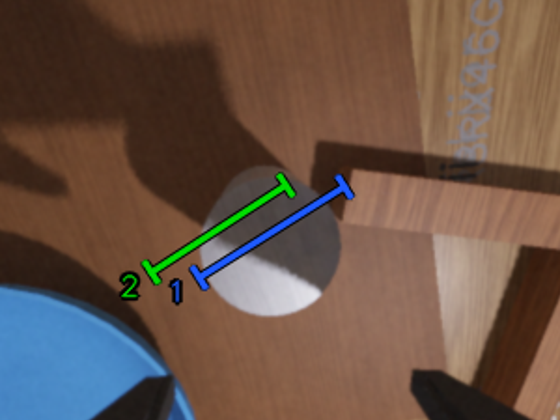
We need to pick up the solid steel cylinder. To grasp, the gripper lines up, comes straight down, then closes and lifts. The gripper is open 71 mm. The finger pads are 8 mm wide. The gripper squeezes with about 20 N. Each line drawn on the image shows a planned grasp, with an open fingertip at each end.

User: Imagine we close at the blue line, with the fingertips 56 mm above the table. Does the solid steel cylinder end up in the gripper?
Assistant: Yes.
